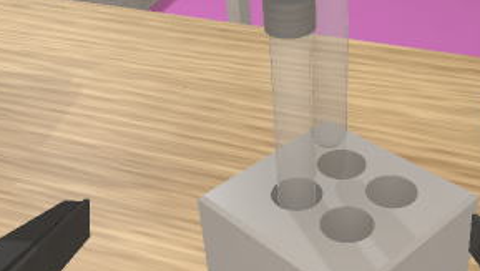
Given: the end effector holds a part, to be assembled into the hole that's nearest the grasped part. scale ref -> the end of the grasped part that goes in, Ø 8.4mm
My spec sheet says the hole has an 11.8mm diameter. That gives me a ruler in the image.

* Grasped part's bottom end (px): [328, 144]
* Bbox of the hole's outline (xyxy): [316, 149, 366, 179]
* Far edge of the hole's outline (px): [341, 149]
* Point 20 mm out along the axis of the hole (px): [342, 92]
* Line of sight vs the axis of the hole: 53 deg
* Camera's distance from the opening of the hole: 17.6 cm
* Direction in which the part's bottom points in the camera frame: [0.05, 0.79, 0.61]
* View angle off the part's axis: 55 deg
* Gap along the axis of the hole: 5 mm
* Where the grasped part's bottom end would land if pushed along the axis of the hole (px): [328, 162]
